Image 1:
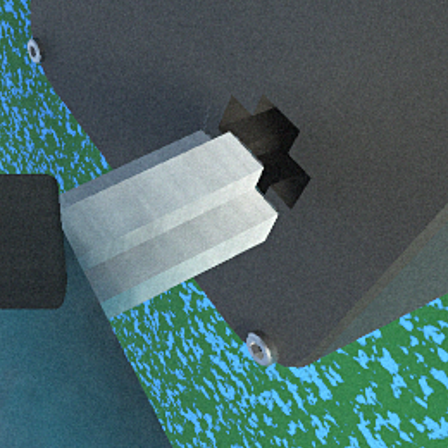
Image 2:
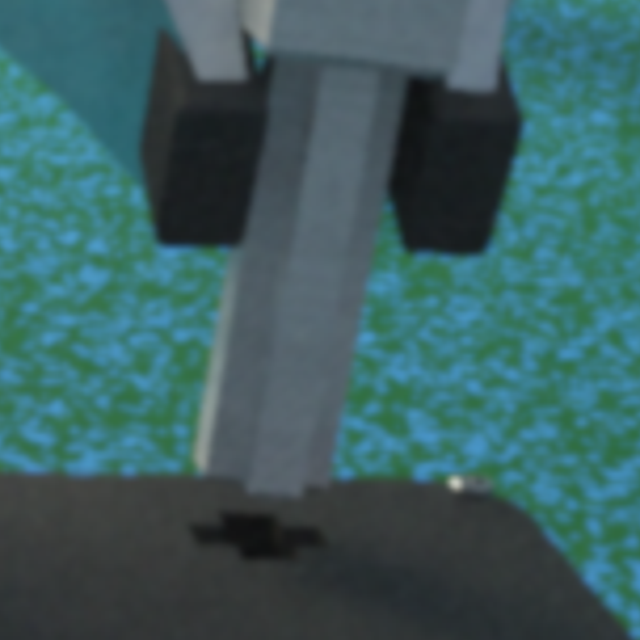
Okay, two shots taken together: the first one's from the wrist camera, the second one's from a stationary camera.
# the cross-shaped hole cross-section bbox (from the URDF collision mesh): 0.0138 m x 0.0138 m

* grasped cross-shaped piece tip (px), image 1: (239, 180)
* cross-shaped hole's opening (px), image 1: (261, 151)
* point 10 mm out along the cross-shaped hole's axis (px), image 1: (190, 179)
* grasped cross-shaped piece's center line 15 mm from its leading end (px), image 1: (126, 235)
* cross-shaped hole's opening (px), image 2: (259, 535)
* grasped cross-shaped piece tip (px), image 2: (259, 481)
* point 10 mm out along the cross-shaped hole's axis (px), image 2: (268, 442)
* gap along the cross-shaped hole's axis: 5.1 mm
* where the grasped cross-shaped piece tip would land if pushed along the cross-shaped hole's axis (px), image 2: (255, 527)
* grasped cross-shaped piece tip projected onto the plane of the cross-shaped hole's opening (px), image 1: (274, 166)
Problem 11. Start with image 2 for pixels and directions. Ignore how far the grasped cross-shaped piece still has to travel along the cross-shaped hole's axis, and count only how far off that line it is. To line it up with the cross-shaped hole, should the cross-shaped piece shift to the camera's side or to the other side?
the camera's side
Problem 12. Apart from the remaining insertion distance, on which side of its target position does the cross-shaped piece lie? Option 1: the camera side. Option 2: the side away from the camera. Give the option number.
2
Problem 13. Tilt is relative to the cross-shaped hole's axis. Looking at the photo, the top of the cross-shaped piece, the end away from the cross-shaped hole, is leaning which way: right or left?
right
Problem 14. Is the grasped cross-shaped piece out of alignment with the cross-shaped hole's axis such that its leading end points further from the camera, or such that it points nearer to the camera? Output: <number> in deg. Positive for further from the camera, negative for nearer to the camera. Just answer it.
-2
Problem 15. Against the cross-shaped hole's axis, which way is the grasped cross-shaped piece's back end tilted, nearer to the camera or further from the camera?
further
